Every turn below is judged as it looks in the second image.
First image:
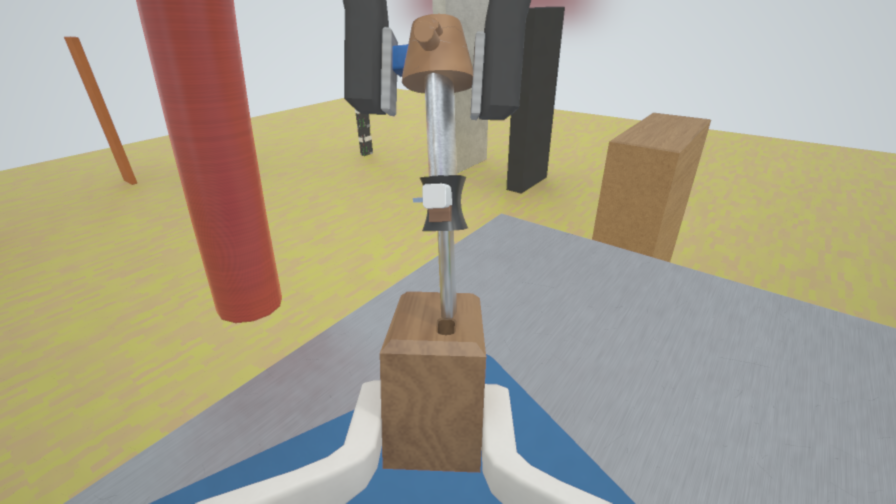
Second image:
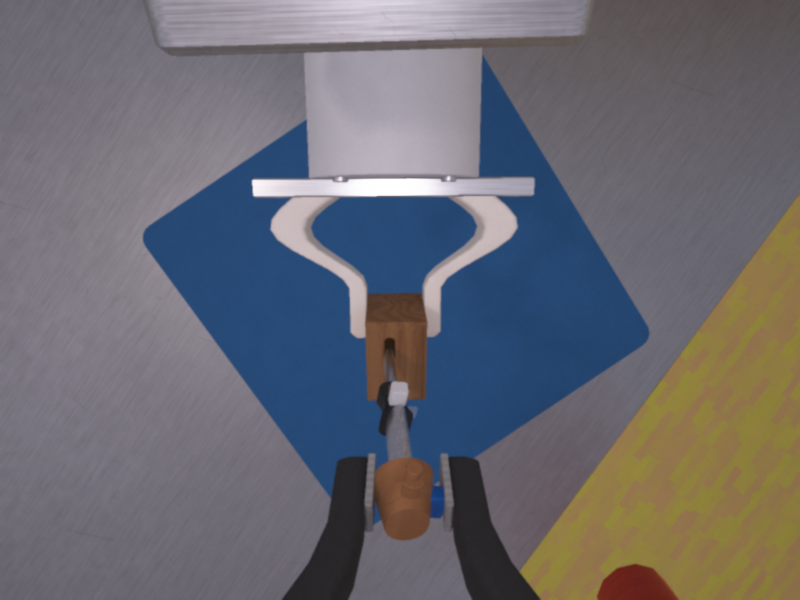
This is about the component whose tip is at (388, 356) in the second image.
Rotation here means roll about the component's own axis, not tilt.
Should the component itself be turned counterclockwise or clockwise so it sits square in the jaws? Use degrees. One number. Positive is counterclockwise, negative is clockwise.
10
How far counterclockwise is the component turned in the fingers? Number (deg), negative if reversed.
-10
